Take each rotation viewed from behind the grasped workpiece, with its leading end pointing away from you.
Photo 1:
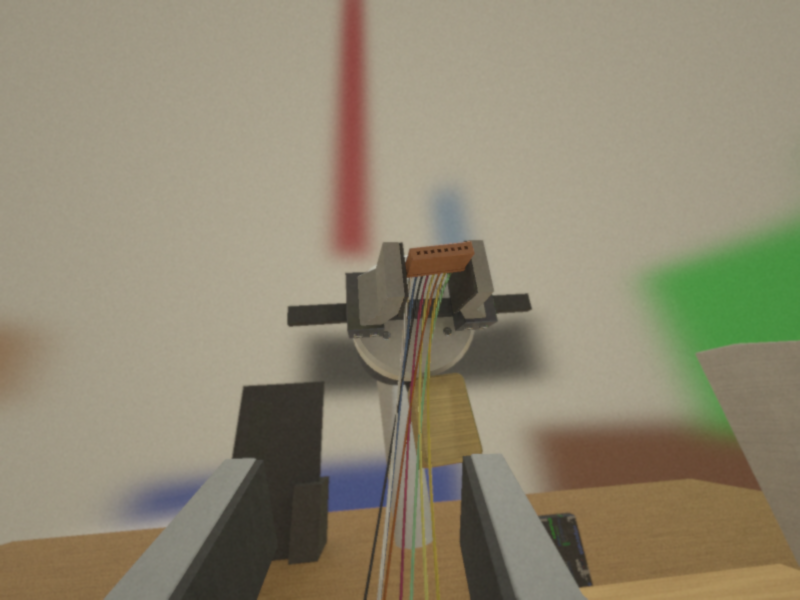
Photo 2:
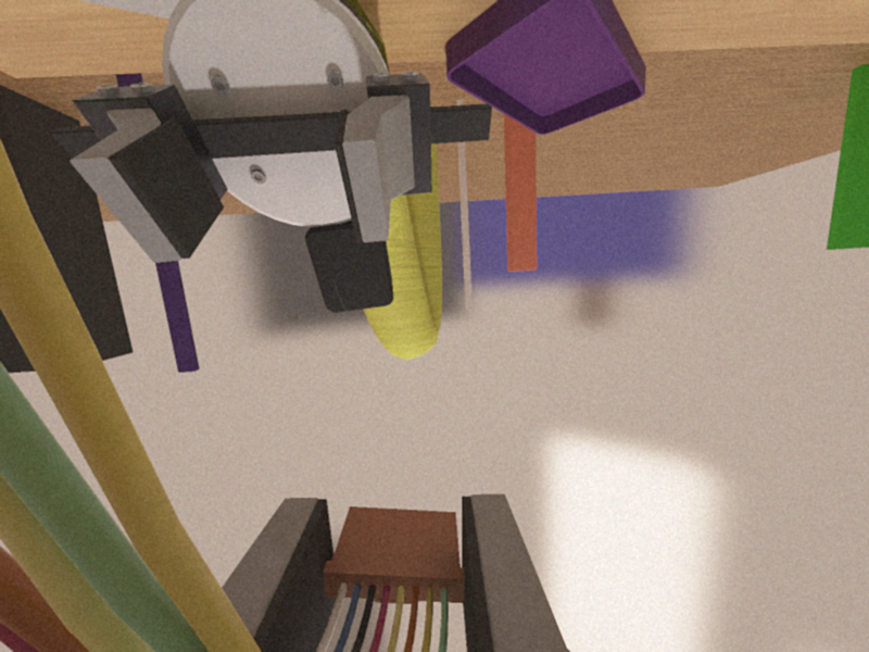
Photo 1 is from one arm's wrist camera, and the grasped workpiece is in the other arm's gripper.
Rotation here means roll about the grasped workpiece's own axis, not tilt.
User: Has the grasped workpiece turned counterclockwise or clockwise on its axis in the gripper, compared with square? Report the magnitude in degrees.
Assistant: clockwise, 5 degrees

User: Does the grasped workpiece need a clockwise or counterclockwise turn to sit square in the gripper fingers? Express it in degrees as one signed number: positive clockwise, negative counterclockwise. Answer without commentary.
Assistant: -5
